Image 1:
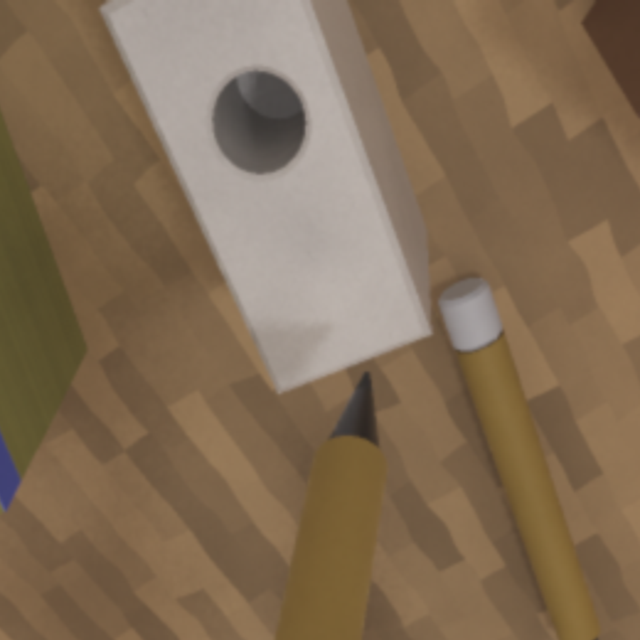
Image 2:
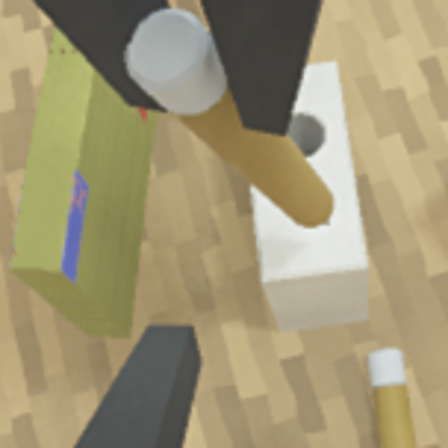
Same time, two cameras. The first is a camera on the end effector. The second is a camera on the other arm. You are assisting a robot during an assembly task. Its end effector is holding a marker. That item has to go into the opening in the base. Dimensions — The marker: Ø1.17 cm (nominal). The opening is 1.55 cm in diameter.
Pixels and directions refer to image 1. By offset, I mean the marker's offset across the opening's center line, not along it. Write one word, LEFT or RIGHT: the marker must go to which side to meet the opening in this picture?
LEFT

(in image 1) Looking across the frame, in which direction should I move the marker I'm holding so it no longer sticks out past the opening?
To the left.

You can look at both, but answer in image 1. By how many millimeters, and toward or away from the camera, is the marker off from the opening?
29.0 mm away from the camera.

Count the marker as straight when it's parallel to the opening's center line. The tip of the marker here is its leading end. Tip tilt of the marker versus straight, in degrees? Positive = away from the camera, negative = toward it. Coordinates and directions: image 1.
-12°

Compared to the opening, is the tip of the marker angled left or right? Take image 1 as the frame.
Right.

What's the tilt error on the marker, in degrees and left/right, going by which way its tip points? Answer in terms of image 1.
3° right

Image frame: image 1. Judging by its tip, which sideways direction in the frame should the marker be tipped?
Left
